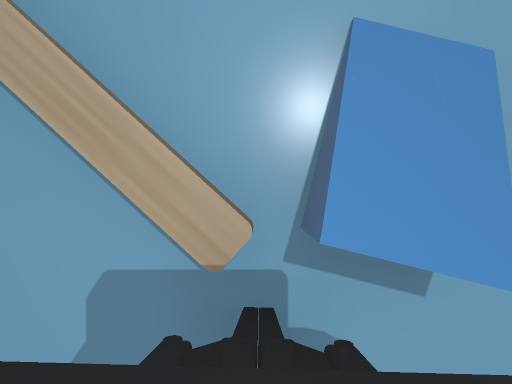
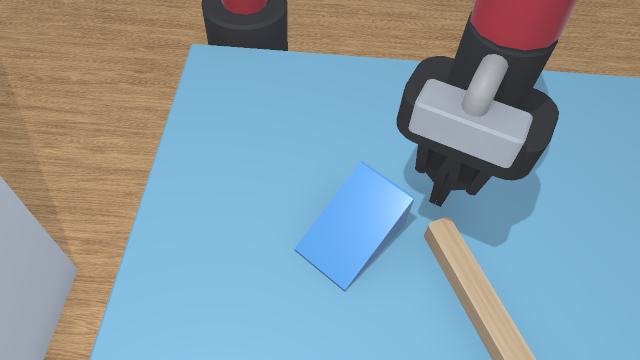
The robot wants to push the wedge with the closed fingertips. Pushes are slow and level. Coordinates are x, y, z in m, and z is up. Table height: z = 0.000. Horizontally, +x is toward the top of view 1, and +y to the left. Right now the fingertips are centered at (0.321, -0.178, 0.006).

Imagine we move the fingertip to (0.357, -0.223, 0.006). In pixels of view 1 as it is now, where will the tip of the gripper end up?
(394, 230)

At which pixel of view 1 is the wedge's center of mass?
(402, 167)

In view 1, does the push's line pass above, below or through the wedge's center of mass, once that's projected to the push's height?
Below it

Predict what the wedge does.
It slides, and turns counterclockwise by about 15° (seen from above).
